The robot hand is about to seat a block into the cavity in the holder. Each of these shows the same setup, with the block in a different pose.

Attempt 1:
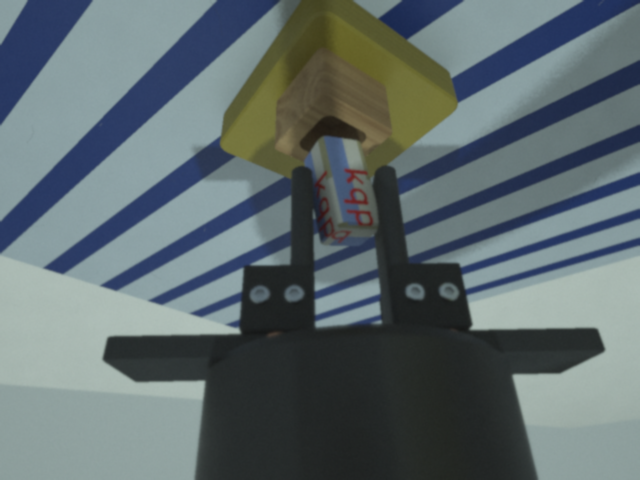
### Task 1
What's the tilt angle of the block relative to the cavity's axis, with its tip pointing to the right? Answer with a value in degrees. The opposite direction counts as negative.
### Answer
-8

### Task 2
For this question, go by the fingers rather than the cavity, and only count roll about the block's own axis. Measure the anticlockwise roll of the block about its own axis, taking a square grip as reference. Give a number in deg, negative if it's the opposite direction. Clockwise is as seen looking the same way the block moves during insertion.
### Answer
-24

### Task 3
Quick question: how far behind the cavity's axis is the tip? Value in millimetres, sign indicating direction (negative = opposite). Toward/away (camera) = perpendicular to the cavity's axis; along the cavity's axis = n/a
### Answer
2.0

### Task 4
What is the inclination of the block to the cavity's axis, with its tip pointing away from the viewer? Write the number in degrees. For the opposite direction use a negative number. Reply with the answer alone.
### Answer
-8
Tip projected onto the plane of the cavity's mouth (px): x=331, y=145
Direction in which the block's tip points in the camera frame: [-0.18, -0.90, 0.39]

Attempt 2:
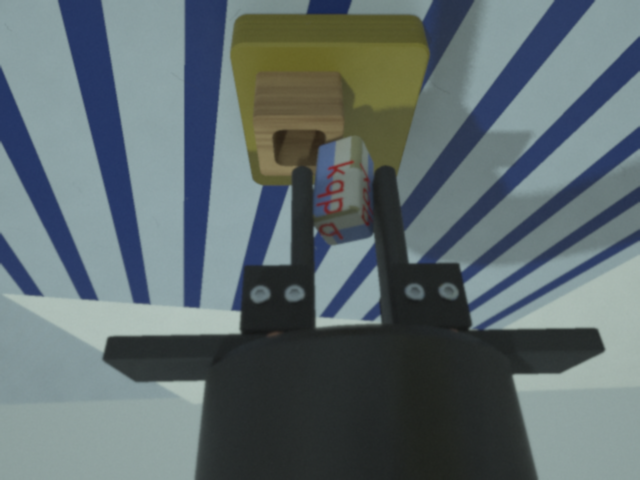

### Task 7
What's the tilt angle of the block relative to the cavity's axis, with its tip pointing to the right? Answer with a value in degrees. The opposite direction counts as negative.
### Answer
6

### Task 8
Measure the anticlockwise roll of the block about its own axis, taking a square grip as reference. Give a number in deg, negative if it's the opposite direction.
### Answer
26

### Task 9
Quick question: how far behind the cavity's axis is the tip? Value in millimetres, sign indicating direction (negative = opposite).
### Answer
0.8

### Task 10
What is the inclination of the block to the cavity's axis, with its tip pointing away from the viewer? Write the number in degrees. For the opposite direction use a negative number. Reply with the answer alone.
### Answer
7
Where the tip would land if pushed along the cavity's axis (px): x=345, y=148
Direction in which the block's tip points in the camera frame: [0.08, -0.79, 0.61]

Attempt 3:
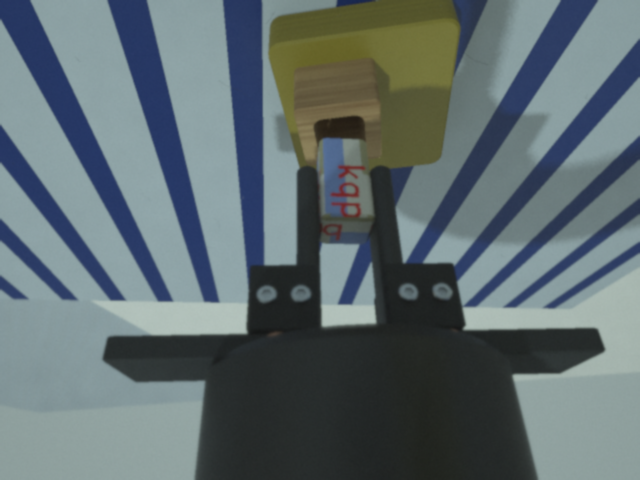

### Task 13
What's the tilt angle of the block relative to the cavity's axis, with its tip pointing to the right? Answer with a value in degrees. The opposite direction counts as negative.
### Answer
0

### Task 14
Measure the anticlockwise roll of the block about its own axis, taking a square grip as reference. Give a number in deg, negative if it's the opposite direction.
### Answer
-3

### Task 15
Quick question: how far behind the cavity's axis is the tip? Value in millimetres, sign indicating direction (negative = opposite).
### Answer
-3.6

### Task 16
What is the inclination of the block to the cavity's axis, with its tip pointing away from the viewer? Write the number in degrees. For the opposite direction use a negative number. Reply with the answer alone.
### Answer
3
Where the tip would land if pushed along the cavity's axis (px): x=339, y=128
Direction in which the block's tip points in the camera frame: [-0.02, -0.83, 0.55]

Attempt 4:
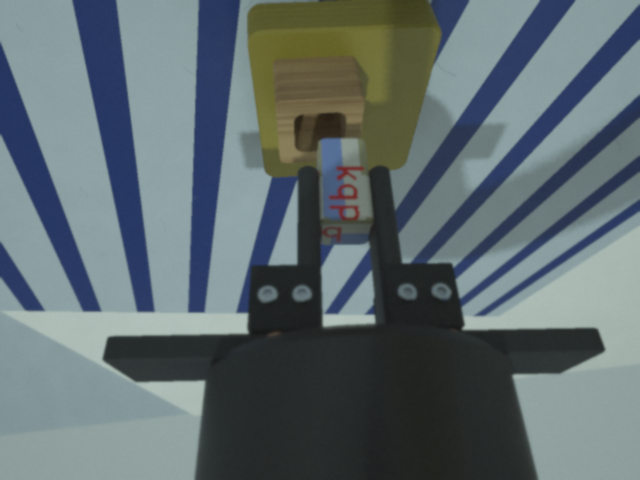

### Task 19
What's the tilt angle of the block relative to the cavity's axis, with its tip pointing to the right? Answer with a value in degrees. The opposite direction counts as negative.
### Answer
4

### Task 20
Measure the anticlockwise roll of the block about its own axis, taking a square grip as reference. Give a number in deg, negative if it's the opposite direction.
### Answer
0

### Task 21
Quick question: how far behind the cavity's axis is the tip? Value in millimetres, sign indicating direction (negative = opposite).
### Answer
0.9

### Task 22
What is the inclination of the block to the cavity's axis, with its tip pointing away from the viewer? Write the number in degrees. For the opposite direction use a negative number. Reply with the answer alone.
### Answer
-1
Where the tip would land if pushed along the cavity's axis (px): x=337, y=132
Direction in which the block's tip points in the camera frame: [-0.02, -0.86, 0.51]

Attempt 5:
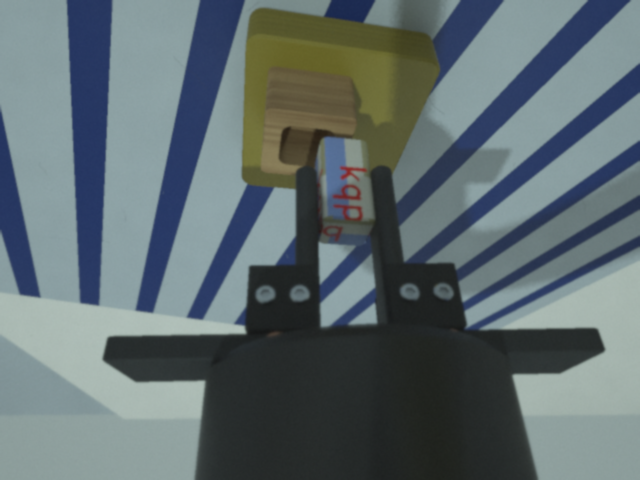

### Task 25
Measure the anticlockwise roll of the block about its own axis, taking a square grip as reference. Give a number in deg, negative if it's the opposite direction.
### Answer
-8

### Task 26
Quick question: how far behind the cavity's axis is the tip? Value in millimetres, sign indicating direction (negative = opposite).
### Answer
0.8

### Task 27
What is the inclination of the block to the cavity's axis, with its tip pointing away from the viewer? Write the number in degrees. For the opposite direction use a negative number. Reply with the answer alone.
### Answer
-3
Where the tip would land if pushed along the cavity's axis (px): x=340, y=148
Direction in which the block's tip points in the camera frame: [-0.02, -0.86, 0.51]

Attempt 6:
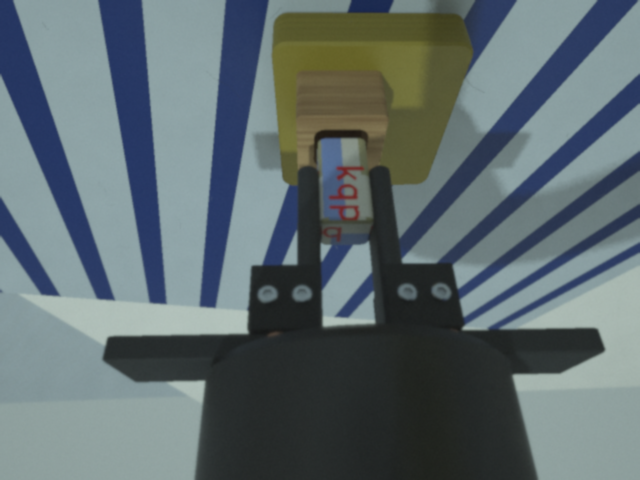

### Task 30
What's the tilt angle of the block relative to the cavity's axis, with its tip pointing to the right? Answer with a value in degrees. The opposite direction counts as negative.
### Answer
0

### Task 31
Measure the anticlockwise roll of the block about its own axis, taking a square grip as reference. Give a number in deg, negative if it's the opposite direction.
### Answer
0

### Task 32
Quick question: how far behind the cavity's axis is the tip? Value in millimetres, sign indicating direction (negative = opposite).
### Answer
0.0

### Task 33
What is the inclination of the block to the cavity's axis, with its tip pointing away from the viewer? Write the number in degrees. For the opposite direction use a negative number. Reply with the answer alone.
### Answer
0
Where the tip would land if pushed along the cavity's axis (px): x=340, y=148
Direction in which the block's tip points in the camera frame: [-0.02, -0.86, 0.51]

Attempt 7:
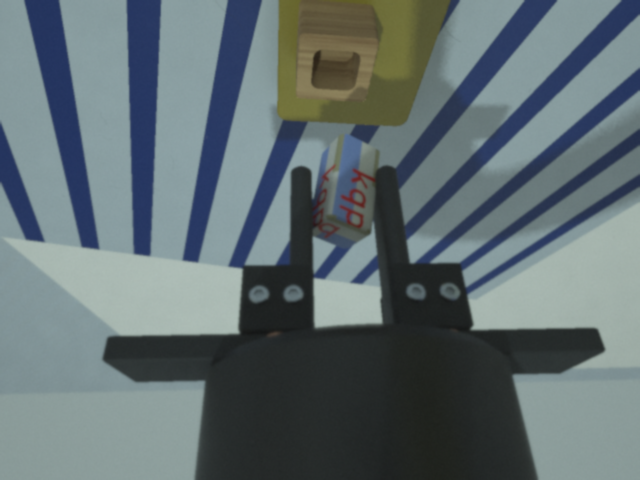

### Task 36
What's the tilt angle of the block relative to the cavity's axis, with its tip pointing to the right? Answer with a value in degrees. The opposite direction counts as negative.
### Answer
10

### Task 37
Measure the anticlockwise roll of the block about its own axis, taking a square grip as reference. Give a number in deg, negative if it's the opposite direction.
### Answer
-28

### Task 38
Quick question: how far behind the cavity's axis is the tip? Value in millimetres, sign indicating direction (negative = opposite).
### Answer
-0.1

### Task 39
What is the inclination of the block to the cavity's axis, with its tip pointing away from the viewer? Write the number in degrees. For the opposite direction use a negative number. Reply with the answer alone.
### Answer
-2
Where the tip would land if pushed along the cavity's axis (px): x=343, y=69
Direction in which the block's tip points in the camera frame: [0.15, -0.87, 0.47]

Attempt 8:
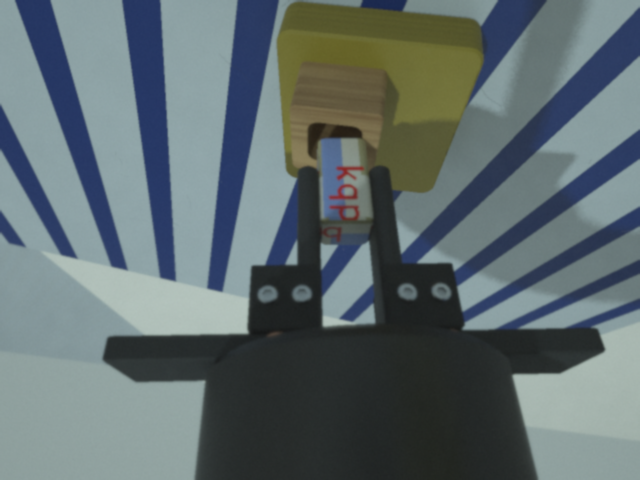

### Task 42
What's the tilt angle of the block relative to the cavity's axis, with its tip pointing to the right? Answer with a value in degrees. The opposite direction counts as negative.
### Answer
-9

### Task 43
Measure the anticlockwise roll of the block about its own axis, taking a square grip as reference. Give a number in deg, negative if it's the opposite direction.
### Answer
0

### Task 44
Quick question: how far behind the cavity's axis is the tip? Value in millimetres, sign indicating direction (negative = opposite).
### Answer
2.4
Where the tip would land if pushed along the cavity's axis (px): x=341, y=150
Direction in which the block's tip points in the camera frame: [-0.02, -0.86, 0.51]
